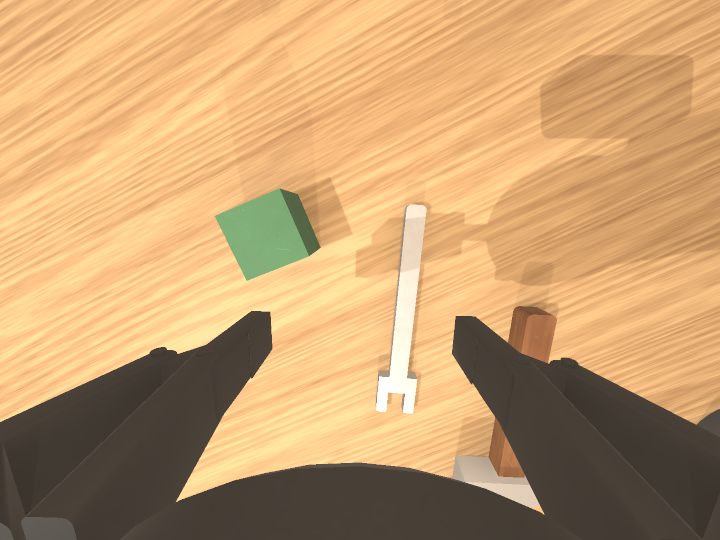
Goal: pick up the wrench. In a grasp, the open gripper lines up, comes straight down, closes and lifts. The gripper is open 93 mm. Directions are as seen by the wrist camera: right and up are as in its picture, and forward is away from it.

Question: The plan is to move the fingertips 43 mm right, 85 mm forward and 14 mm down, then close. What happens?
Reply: It's held firmly, and lifts cleanly.

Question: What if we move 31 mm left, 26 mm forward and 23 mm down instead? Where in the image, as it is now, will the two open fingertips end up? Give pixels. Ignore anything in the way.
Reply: (234, 359) and (386, 363)

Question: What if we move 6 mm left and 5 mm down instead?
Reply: (260, 340) and (442, 344)

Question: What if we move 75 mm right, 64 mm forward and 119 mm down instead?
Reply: (398, 467) and (522, 471)

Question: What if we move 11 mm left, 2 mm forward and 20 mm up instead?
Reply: (250, 290) and (430, 295)

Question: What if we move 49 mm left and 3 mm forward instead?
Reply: (180, 329) and (357, 333)

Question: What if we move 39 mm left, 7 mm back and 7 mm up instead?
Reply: (186, 319) and (378, 324)

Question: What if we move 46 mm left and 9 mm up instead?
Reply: (181, 312) and (362, 316)
